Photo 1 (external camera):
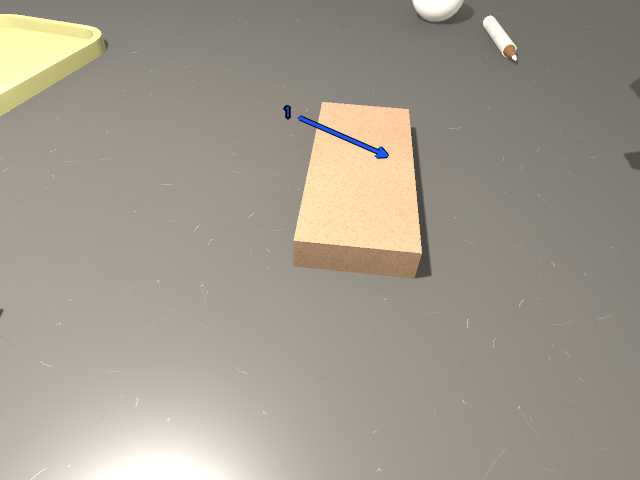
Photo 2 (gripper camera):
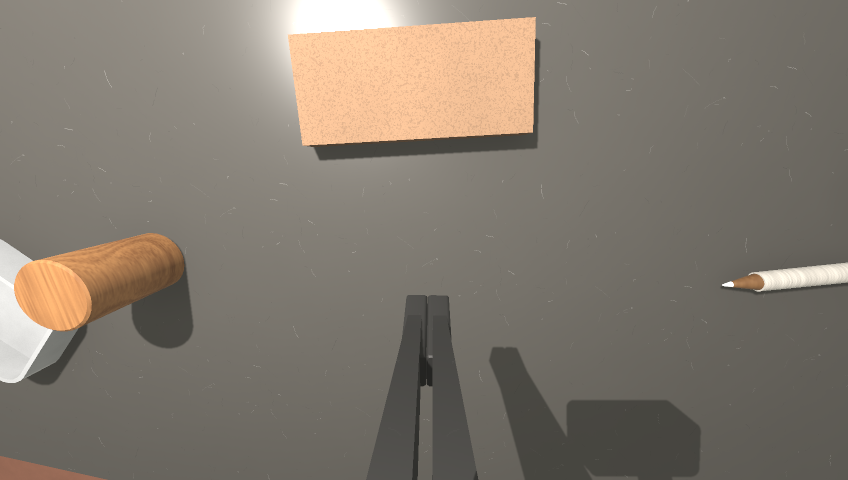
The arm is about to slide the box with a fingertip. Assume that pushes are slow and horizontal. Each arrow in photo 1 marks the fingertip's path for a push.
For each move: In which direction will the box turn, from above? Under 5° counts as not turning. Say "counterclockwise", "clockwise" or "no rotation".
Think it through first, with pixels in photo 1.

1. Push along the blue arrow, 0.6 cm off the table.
Center of mass: (360, 175)
Path: (300, 117) to (386, 155)
Looking along the push, its line passes 3.9 cm left of the center of mass.
Pushing on the left turns it clockwise.
Answer: clockwise
